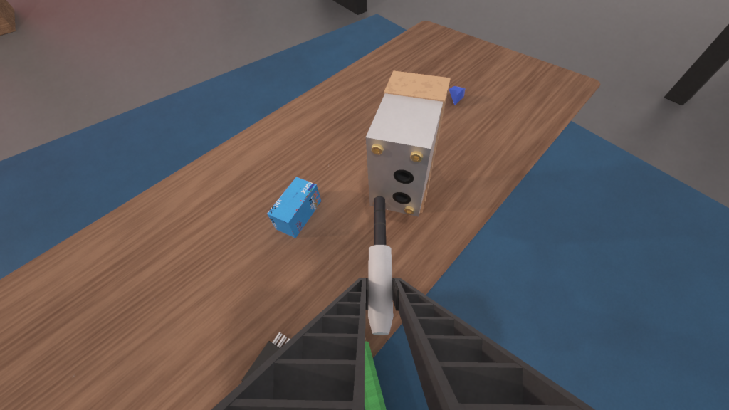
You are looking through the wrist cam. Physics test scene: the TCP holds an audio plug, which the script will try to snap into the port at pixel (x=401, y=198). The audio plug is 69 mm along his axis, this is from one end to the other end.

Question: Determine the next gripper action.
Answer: Swing the audio plug's rear end 17° to the left, pivoting on its tip. Move the audio plug 11.5 mm to the right and 4.1 mm nearer to the camera. Then guide it straight in.
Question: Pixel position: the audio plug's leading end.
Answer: (379, 198)
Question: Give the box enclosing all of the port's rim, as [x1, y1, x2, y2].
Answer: [395, 194, 407, 201]
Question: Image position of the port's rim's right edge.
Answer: (407, 200)
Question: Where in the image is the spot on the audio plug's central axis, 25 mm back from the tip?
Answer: (379, 239)
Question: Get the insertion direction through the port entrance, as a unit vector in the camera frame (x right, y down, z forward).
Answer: [0.30, -0.79, 0.53]
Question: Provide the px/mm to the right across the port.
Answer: 1.9
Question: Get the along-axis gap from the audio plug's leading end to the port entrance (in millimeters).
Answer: 1.7
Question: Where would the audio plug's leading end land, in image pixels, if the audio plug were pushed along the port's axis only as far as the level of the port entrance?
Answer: (380, 195)
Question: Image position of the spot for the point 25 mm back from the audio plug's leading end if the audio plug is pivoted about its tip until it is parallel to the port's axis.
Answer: (366, 236)
